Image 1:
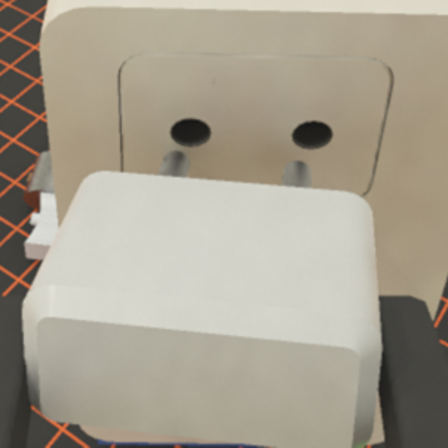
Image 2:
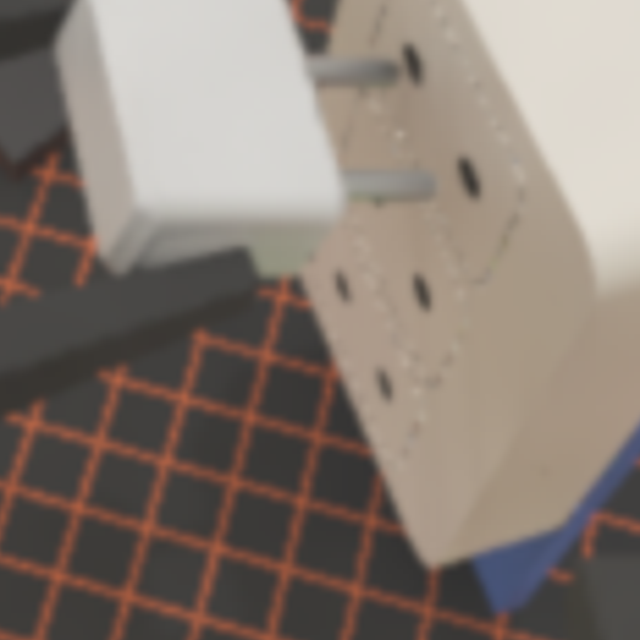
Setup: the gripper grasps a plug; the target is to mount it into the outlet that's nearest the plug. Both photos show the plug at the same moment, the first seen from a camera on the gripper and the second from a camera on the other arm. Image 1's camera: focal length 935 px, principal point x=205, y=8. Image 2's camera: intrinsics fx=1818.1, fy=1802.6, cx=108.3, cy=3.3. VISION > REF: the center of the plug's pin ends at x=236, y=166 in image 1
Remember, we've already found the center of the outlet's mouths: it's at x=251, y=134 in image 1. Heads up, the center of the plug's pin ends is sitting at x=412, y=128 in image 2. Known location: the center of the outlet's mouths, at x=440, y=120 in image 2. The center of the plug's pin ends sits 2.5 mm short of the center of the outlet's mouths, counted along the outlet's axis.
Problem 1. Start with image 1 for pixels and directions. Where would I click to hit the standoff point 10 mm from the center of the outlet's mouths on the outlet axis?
x=254, y=183
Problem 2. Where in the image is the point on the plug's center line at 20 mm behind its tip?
x=222, y=239
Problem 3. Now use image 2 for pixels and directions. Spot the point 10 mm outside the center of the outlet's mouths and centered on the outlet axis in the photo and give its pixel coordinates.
x=373, y=138
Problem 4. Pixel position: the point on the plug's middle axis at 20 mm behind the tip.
x=284, y=125
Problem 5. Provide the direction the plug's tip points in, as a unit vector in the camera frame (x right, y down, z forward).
[0.93, 0.05, 0.36]
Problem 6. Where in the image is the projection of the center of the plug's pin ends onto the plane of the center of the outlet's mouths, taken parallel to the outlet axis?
x=428, y=124
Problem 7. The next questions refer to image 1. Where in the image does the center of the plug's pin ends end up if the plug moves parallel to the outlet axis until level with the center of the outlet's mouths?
x=236, y=154
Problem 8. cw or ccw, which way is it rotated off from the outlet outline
ccw
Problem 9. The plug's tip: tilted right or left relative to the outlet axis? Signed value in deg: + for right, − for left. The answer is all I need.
6
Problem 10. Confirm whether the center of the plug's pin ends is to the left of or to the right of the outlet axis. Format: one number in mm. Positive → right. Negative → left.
-3
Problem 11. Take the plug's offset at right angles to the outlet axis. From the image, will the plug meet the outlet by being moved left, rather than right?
No
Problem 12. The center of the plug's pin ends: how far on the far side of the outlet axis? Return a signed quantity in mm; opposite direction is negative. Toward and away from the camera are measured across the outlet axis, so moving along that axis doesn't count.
4
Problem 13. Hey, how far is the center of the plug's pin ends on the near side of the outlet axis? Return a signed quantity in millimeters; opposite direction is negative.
-4
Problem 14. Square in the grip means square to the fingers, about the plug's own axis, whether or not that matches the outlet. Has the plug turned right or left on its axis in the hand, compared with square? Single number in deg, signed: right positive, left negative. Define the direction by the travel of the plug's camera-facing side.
1
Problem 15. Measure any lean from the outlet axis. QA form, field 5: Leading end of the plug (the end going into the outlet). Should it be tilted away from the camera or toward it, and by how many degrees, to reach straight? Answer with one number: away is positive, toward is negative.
-19°
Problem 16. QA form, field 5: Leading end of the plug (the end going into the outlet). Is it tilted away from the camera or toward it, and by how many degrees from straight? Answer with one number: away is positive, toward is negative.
19°
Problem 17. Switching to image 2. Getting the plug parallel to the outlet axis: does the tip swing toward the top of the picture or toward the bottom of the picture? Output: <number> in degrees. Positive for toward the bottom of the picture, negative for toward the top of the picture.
-15
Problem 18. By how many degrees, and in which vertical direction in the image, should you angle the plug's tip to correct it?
15° up
